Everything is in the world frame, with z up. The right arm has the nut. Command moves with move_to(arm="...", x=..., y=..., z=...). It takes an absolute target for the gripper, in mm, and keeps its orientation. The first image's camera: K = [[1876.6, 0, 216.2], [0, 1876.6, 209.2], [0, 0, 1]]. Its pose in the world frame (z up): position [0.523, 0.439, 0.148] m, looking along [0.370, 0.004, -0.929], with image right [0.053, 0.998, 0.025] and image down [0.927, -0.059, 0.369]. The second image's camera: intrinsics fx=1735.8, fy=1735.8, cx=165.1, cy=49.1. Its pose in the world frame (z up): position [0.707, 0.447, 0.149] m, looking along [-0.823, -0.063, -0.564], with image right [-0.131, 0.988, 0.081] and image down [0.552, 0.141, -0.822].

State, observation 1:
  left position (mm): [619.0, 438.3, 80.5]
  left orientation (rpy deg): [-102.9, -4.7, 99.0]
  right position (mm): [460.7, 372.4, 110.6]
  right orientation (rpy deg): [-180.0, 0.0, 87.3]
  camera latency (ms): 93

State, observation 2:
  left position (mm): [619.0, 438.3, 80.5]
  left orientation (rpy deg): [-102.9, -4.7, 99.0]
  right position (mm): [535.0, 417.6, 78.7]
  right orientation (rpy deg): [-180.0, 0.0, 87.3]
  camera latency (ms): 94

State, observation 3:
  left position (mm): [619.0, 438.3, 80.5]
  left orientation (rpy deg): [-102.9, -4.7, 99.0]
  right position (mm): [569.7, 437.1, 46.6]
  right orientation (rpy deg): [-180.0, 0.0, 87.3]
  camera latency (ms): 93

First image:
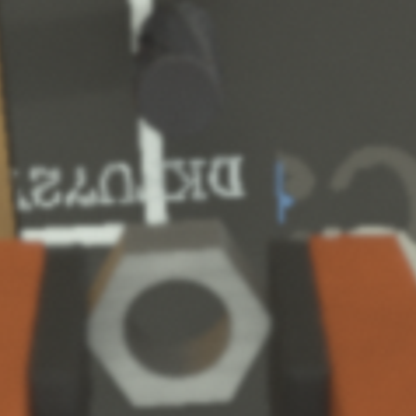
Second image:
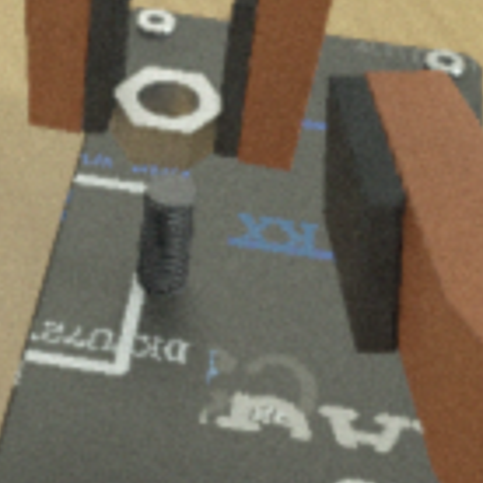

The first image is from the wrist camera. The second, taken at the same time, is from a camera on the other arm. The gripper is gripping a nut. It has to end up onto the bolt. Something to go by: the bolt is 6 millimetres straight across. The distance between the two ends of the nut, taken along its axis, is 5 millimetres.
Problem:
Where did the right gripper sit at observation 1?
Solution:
[460.7, 372.4, 110.6]
